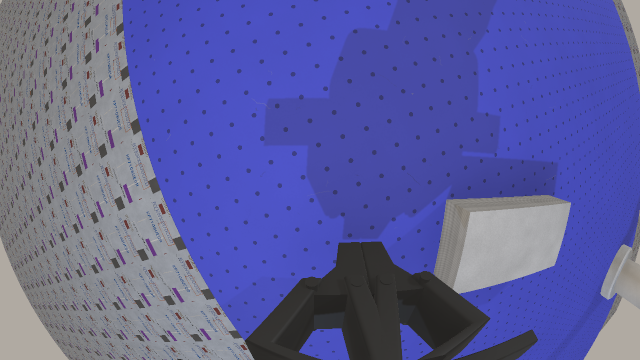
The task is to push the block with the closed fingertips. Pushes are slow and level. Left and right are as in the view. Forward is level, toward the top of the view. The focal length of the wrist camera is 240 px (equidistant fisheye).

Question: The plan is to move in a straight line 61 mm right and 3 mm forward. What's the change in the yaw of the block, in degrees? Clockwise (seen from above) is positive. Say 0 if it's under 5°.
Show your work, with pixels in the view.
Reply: The push goes from (357, 261) to (472, 245).
In the view, it goes mostly right.
The center of mass is at (512, 238). Projected to the push's height, it's at (518, 242).
The push's line passes through the center of mass.
Pushing right, through the center of mass, slides it with almost no turn.
Answer: 0
